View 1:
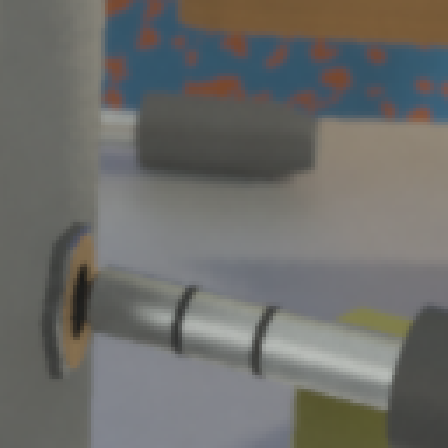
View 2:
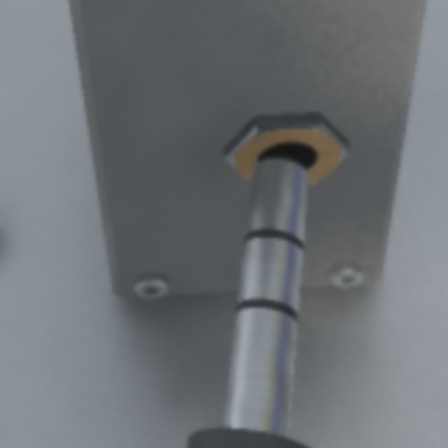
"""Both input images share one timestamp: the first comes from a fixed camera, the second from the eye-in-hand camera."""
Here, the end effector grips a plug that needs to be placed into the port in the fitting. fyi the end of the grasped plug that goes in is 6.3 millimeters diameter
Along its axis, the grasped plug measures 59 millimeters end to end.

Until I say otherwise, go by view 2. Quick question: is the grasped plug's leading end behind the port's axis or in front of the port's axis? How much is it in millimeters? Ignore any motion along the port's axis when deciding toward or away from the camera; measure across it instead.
1.0 mm in front
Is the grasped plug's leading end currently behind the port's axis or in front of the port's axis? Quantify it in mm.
1.0 mm in front
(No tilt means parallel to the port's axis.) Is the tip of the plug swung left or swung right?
It's swung right.
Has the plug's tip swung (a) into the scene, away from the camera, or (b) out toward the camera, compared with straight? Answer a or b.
b
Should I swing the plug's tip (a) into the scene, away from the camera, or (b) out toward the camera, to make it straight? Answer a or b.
a
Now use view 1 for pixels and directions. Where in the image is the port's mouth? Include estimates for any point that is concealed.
(80, 301)
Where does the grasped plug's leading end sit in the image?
(94, 296)
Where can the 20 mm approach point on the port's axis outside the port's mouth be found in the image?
(299, 327)
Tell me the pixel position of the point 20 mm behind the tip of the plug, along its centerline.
(302, 350)
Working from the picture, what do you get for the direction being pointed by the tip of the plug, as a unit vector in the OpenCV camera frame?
[-0.86, -0.19, 0.47]
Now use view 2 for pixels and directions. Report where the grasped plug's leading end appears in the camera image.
(281, 165)
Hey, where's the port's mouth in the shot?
(287, 158)
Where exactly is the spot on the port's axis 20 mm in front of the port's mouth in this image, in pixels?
(309, 330)
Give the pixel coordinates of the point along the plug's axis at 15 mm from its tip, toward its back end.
(268, 297)
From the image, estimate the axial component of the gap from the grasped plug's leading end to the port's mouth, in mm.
1.5
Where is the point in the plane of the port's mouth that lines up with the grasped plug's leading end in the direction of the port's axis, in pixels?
(279, 154)
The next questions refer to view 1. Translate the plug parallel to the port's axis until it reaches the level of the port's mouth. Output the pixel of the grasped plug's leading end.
(77, 294)
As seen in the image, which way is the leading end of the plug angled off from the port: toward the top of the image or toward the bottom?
top
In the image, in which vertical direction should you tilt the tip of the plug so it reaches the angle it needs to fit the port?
Down
